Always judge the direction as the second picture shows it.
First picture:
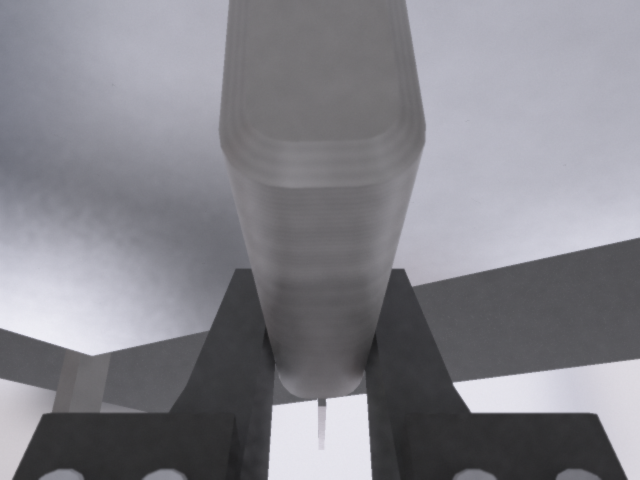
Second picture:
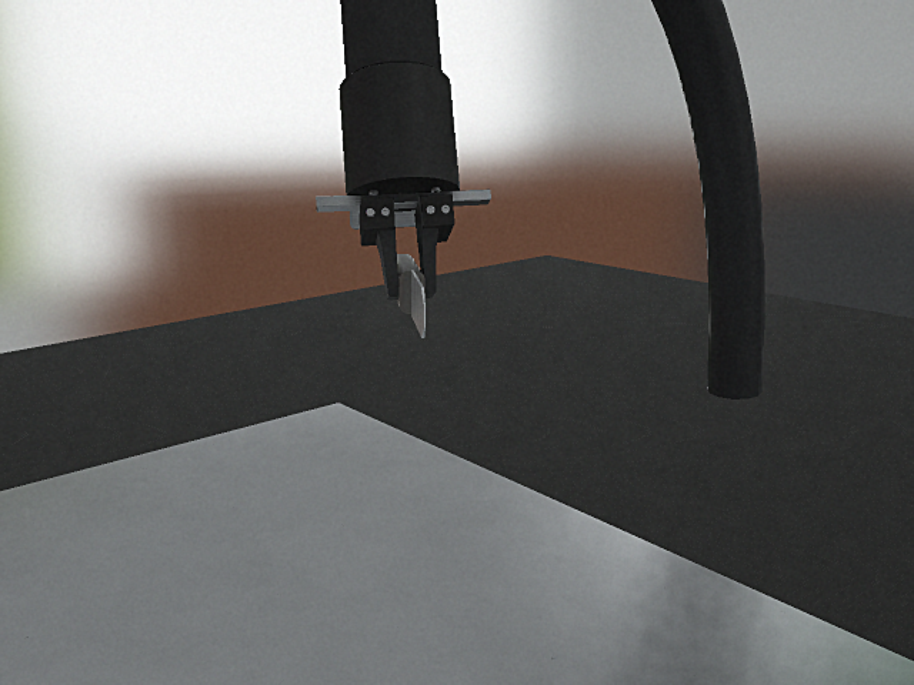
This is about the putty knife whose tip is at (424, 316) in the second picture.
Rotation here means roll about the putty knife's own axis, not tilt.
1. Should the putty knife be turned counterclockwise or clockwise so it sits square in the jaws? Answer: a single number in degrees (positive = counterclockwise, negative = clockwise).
2

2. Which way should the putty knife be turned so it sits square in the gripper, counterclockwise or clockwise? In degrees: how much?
counterclockwise, 2 degrees
